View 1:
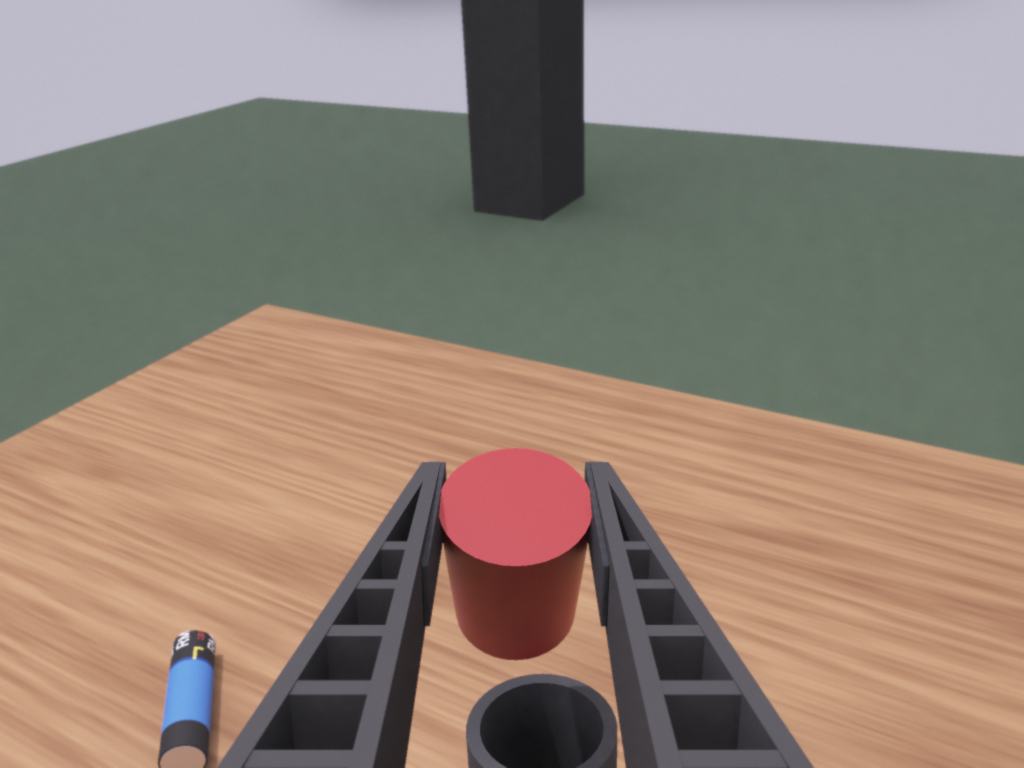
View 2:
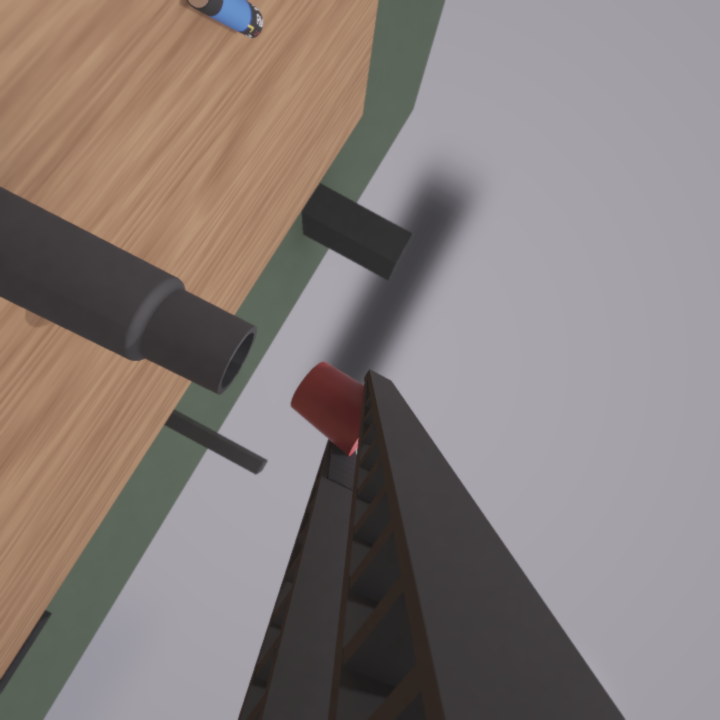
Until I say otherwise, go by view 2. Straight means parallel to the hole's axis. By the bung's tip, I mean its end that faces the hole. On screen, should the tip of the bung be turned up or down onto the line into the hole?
down
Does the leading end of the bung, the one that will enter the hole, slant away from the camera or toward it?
away
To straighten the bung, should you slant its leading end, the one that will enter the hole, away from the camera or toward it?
toward
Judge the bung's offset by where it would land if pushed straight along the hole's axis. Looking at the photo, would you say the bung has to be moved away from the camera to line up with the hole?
Yes
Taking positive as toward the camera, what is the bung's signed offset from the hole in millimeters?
+1 mm
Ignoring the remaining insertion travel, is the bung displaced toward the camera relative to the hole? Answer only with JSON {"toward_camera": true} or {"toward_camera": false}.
{"toward_camera": true}
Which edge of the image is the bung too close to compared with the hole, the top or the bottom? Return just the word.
top
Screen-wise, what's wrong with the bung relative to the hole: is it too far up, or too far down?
It's too far up on the screen.
